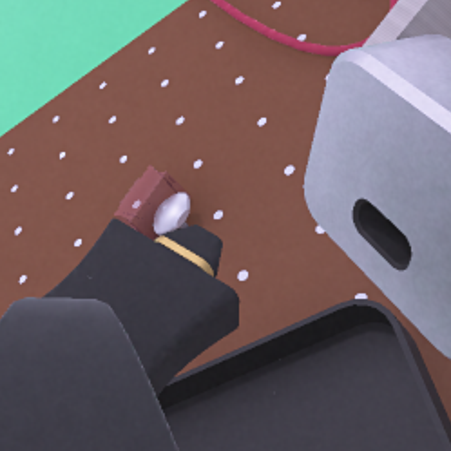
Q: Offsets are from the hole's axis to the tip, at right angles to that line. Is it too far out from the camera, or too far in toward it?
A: Too far out from the camera, 17.8 mm.
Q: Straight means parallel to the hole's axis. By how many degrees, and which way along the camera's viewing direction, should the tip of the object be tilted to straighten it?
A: 10° toward the camera
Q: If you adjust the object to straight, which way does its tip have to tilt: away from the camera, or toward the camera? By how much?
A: Toward the camera, 10 degrees
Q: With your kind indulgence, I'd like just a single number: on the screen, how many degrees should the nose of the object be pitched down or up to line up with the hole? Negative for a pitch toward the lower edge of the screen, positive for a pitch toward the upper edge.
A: -25°
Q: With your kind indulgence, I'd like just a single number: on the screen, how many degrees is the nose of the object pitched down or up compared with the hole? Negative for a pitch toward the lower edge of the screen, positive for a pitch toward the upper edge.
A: +25°
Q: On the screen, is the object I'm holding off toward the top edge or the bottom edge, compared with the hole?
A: top
